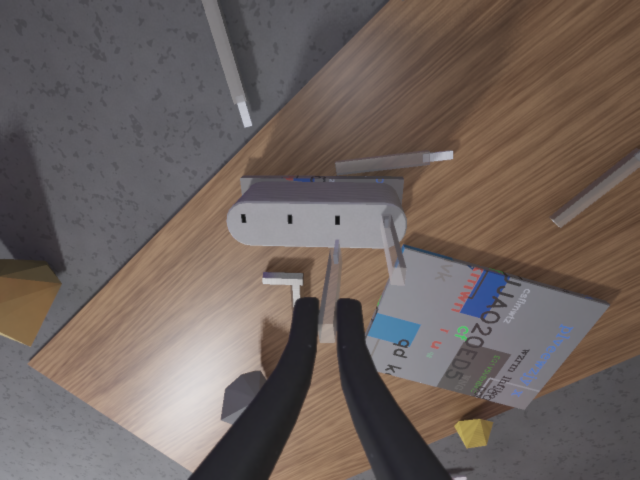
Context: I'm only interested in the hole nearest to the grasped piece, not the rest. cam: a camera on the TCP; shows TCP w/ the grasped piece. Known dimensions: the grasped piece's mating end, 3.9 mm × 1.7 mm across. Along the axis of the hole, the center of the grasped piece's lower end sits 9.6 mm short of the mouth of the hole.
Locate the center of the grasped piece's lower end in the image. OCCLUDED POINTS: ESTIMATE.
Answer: (337, 243)
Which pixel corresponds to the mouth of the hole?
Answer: (337, 220)
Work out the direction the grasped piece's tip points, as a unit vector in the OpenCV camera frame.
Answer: [0.10, -0.44, 0.89]
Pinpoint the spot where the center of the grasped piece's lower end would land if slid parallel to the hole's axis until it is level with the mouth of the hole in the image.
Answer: (338, 234)
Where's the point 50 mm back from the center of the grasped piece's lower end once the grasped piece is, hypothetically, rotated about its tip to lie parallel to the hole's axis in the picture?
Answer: (331, 318)
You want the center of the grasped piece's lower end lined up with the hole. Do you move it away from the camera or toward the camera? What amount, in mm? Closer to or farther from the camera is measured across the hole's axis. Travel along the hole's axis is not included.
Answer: Toward, 7 mm
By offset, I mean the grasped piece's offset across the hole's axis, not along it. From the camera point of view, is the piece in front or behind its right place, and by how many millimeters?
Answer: Behind, 7 mm
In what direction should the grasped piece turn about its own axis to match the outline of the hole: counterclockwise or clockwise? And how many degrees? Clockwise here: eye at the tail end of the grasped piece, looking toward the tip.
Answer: Hard to tell from this view: probably between 10° clockwise and 18° counterclockwise. I'd look again from closer, or from another side.
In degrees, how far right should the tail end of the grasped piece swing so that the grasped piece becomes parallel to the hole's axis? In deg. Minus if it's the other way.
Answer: 1
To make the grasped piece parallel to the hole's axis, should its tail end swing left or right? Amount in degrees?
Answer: Right, 1°
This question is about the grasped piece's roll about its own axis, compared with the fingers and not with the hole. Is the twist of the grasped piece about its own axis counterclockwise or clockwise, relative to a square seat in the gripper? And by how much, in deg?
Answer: Unclear from this view: somewhere between 2° clockwise and 26° counterclockwise. I'd look again from closer, or from another side.
